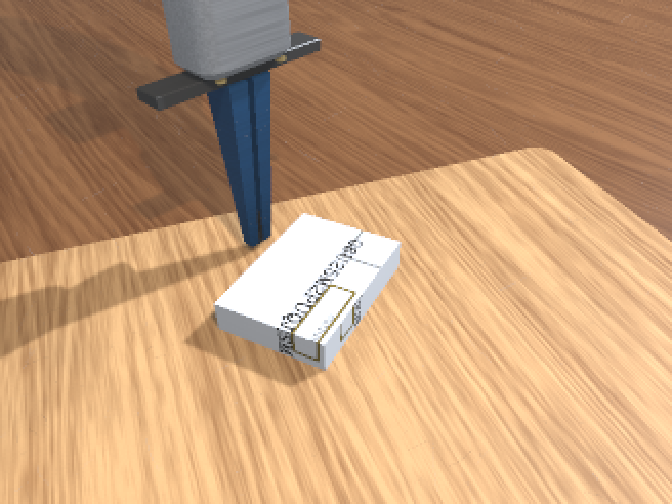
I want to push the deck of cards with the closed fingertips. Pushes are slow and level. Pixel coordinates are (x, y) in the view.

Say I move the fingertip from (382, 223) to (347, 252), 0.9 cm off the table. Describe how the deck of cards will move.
It slides along with almost no turn.

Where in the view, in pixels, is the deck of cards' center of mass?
(313, 283)

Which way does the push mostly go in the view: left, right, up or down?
left
